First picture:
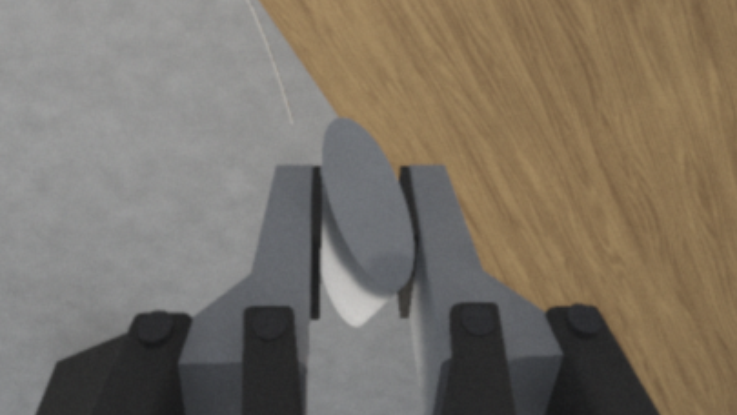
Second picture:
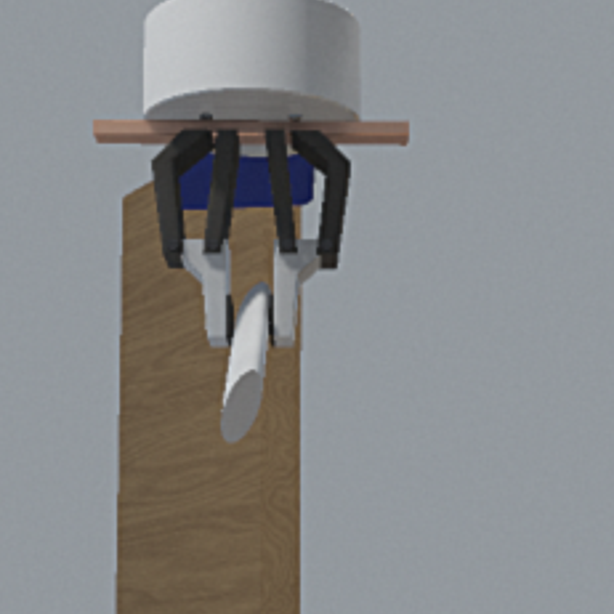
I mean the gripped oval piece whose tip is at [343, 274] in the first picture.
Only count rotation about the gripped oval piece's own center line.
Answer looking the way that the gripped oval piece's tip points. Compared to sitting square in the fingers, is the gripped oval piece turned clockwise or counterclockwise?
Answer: Counterclockwise
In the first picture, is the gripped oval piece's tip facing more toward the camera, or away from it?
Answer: Away
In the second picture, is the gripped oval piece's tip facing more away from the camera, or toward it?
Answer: Toward
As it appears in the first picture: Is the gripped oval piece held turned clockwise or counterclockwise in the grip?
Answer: Counterclockwise
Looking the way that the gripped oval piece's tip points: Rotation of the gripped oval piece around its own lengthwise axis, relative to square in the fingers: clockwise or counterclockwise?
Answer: Counterclockwise
